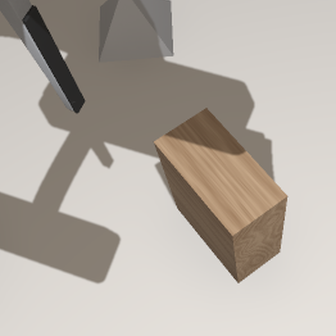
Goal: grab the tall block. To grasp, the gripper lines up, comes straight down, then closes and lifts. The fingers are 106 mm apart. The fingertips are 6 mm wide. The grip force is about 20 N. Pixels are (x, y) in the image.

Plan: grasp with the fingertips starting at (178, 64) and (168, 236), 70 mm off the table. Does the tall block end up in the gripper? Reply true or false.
false
